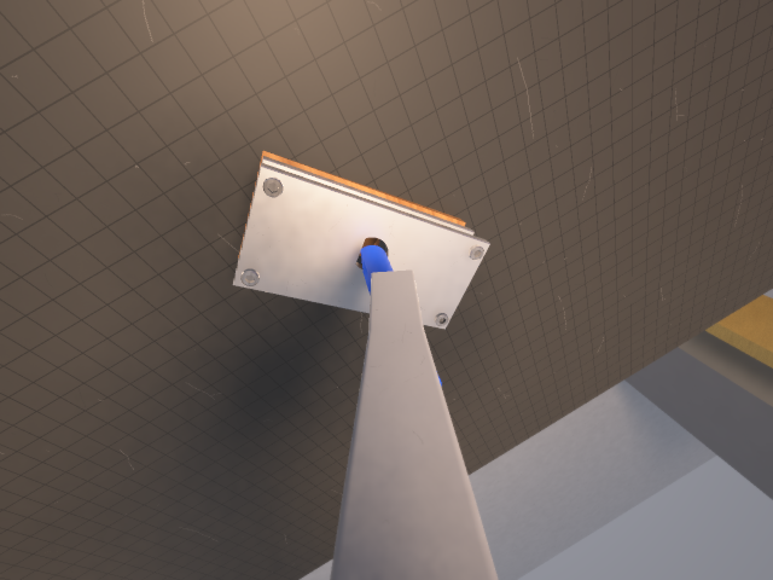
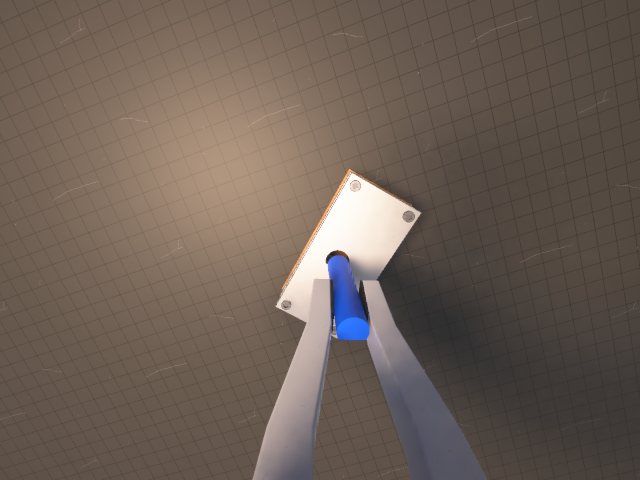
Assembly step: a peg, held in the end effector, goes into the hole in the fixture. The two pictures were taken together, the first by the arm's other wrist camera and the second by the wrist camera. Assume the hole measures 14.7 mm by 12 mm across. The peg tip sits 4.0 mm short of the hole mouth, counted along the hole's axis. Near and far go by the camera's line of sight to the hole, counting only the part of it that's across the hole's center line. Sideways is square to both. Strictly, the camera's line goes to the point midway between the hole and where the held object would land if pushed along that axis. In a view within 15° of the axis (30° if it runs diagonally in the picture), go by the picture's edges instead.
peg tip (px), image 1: [370, 259]
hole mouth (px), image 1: [370, 254]
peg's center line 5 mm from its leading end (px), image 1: [373, 266]
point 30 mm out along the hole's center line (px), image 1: [389, 289]
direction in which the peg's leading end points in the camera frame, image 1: [-0.21, -0.56, 0.80]
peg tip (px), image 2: [338, 265]
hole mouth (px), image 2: [337, 261]
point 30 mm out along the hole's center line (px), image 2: [337, 281]
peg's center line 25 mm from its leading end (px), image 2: [342, 284]
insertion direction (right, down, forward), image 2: [0.06, -0.27, 0.96]
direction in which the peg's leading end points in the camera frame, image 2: [-0.03, -0.31, 0.95]
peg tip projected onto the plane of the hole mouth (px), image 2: [338, 262]
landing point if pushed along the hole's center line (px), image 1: [368, 255]
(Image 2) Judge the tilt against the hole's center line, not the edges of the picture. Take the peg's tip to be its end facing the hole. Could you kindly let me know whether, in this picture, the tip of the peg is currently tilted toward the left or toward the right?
The tip is tilted toward the left.
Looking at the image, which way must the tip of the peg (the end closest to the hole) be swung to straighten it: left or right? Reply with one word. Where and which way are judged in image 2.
right
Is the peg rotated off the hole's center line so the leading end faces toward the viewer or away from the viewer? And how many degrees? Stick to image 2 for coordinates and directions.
toward, 3 degrees
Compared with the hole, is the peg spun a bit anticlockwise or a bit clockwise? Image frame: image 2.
anticlockwise
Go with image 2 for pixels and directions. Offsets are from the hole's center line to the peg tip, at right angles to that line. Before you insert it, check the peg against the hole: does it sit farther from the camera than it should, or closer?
Farther
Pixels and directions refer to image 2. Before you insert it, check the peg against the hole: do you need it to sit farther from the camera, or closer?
Closer
